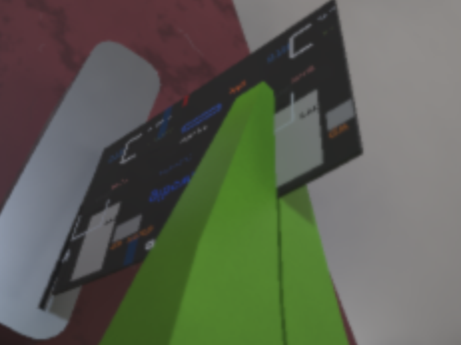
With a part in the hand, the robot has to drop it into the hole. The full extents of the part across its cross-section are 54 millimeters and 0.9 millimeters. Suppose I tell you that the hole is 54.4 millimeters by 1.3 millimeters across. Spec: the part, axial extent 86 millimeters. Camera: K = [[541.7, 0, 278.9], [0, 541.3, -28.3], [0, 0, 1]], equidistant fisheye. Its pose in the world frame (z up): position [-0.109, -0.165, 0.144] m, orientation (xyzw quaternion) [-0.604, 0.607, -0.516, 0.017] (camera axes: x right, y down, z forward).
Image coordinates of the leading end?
(80, 215)
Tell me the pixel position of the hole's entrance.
(75, 226)
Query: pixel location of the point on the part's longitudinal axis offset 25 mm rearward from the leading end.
(139, 182)
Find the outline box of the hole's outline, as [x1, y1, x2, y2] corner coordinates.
[40, 157, 107, 306]
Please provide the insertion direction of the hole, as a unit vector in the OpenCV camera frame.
[-0.60, 0.65, 0.47]
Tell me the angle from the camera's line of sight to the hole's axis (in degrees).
28
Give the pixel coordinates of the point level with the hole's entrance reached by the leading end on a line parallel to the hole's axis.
(73, 221)
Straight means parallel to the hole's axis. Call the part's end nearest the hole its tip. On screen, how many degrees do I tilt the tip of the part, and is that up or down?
7°, up
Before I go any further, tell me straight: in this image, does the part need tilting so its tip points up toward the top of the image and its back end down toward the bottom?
Yes
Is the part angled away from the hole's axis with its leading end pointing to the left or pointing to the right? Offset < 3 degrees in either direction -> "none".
Left
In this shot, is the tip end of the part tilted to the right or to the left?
It's tilted to the left.
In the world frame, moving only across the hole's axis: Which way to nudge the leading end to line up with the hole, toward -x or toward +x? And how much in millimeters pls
1 mm -x
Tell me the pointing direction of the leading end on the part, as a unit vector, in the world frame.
[-0.02, 0.28, -0.96]
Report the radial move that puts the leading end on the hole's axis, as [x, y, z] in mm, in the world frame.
[-1.3, -0.6, 0.0]
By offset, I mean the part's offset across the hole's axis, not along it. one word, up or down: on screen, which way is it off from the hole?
up
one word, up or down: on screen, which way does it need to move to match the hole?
down
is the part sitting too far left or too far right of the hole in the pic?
too far left
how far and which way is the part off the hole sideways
1 mm left
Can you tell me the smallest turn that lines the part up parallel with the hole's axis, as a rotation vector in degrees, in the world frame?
[-17, -1, 0]
